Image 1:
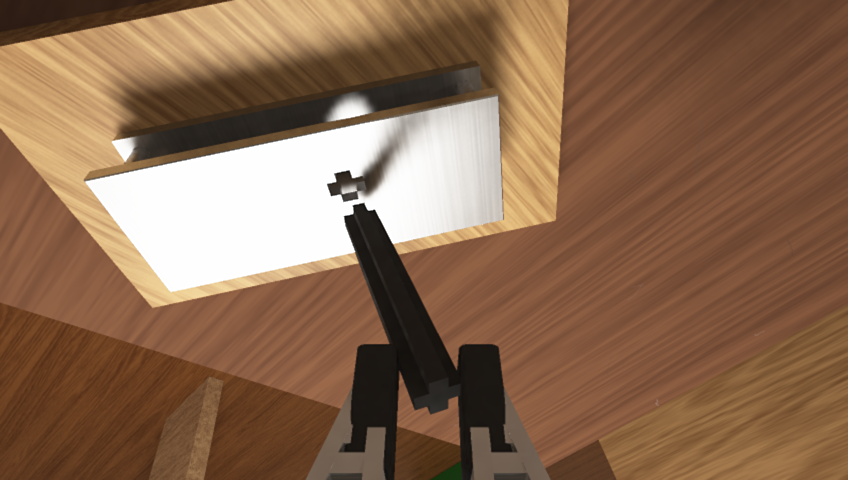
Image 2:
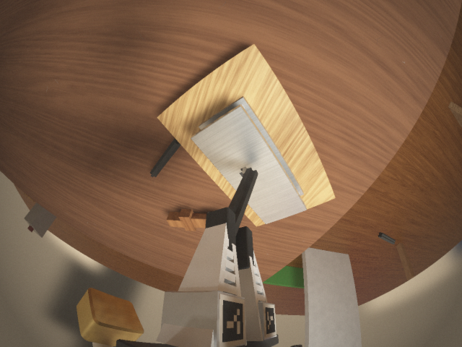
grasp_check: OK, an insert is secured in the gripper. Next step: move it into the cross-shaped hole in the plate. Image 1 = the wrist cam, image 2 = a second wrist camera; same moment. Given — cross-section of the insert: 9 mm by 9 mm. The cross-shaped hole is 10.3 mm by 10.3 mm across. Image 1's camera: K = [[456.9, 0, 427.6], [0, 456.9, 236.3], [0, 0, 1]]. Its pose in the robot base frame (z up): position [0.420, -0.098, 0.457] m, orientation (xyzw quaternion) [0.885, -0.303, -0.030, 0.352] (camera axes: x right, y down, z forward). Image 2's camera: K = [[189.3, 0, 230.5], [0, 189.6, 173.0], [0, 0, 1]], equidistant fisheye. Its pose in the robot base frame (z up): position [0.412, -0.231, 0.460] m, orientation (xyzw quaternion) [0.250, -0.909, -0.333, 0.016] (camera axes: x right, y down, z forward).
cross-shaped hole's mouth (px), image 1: (346, 186)
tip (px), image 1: (360, 217)
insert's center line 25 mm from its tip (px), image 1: (384, 272)
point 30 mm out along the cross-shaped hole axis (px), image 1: (350, 259)
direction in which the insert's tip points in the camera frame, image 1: [-0.34, -0.55, 0.76]
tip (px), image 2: (251, 173)
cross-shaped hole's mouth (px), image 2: (246, 172)
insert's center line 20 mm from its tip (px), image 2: (244, 189)
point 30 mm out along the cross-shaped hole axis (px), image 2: (242, 202)
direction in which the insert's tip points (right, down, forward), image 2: [0.29, -0.49, 0.82]
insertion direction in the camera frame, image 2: [0.14, -0.61, 0.78]
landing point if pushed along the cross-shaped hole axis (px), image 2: (251, 167)
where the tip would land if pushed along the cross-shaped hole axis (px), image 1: (358, 202)

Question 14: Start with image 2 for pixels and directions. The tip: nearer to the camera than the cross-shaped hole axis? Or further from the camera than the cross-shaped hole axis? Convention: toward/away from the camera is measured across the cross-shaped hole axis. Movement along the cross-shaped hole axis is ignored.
nearer

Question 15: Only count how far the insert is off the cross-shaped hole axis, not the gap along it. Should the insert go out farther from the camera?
Yes

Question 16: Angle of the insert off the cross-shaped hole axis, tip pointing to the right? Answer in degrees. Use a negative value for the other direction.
9

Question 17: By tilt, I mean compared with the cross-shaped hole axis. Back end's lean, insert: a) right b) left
b

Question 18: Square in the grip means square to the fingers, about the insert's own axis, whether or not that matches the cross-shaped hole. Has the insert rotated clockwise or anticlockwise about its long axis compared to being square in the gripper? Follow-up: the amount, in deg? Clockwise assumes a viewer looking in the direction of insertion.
2° anticlockwise

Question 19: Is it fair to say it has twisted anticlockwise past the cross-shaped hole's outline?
No

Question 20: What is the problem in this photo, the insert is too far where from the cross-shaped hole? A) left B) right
B

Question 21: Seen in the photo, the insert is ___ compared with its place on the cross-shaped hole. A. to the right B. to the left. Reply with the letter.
A

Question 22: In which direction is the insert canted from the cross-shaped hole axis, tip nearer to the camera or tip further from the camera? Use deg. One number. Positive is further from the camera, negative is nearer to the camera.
7
